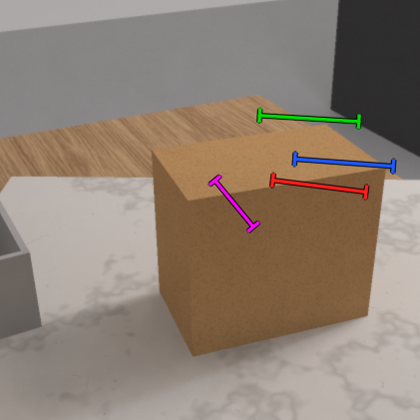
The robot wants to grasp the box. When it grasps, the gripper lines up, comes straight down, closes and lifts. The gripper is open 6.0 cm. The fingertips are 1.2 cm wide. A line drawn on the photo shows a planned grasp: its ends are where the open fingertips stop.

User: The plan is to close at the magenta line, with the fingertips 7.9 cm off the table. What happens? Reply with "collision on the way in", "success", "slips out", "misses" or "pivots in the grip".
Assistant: collision on the way in
